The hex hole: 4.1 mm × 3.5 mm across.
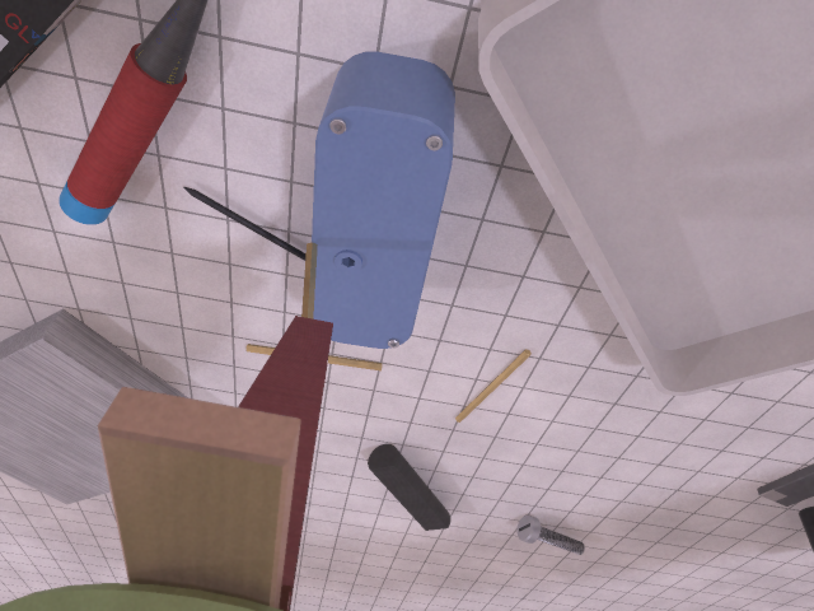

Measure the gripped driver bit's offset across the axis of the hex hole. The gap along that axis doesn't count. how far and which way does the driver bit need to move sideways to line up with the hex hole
11 mm right
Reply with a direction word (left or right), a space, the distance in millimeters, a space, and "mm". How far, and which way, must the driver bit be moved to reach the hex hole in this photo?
right 11 mm
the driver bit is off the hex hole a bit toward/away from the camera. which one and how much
toward, 3 mm
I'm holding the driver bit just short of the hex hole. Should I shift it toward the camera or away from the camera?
I should shift it away from the camera.
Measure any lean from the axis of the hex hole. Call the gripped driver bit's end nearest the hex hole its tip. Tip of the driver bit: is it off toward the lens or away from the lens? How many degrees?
Toward the lens, 6°
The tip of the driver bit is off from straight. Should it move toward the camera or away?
away
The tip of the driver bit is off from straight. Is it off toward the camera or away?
toward
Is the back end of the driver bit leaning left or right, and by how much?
Right, 9°
